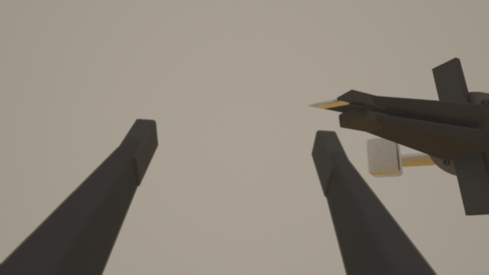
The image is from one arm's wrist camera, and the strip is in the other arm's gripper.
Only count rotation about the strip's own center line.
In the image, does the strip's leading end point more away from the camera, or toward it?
Toward
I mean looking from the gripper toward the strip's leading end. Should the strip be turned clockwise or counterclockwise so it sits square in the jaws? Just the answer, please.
Clockwise
